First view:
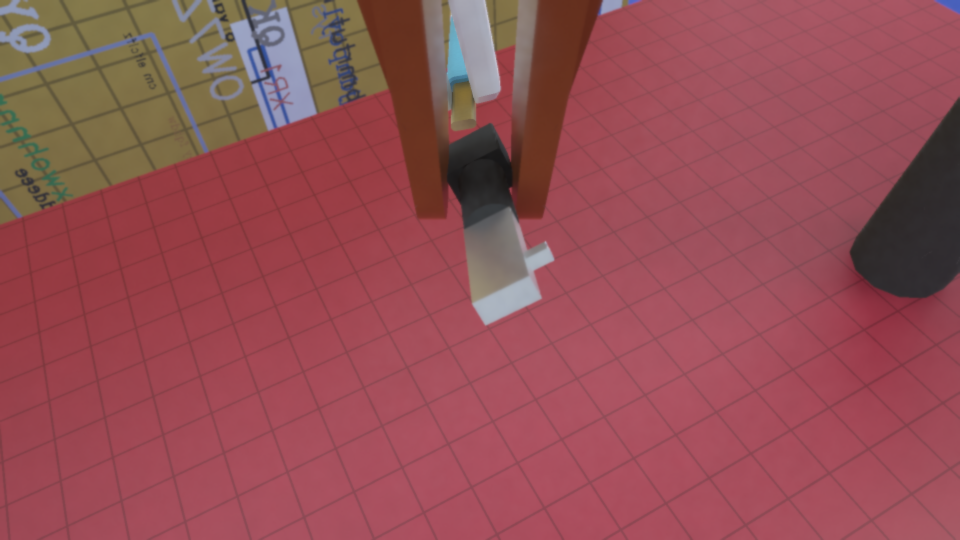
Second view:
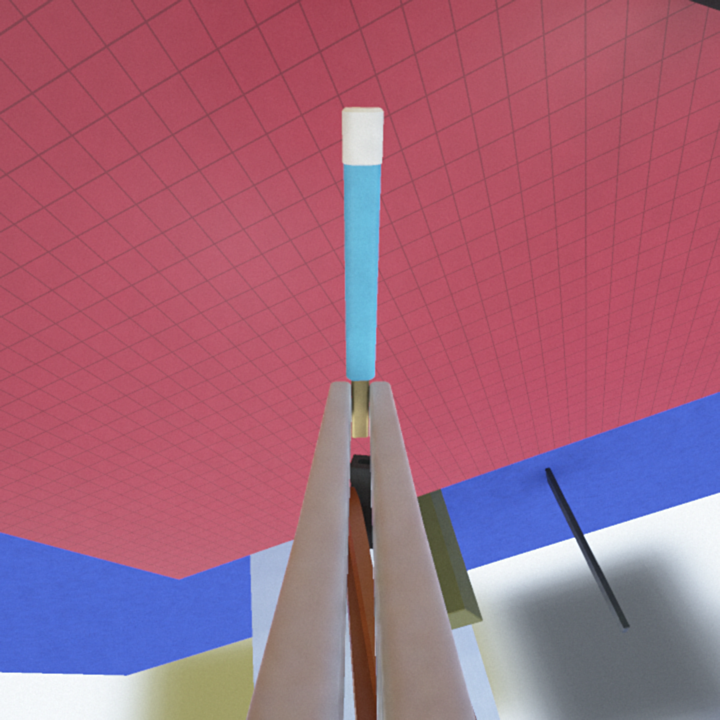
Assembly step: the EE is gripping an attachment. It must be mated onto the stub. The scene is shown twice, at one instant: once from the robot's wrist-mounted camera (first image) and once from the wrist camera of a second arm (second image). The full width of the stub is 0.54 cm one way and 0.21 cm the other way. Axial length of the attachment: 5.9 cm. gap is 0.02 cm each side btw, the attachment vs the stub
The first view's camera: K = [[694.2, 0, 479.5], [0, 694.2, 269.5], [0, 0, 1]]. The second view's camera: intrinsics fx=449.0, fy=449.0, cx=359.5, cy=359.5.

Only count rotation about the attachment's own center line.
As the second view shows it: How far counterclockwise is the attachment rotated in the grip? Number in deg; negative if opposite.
-27
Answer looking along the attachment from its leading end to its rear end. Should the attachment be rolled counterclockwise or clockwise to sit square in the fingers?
counterclockwise
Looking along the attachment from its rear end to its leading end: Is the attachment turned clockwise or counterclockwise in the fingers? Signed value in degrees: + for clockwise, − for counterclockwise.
-27
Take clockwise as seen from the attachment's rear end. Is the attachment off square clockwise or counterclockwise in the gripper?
counterclockwise
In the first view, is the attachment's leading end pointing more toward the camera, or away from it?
away
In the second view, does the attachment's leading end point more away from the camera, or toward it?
toward
